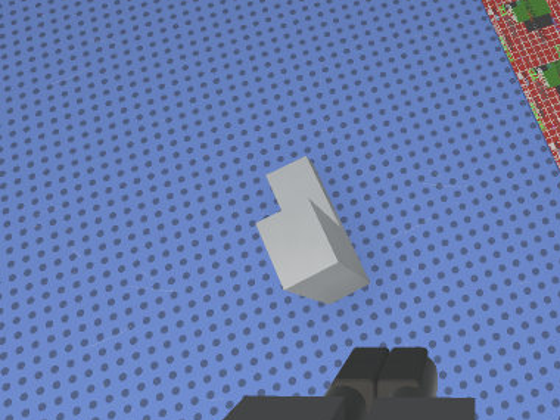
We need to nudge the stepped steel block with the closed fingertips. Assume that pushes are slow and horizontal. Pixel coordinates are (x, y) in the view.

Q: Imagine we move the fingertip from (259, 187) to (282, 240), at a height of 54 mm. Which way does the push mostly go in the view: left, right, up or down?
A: down

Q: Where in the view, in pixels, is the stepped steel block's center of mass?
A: (316, 243)

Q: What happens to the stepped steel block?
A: It slides, and turns counterclockwise by about 25° (seen from above).
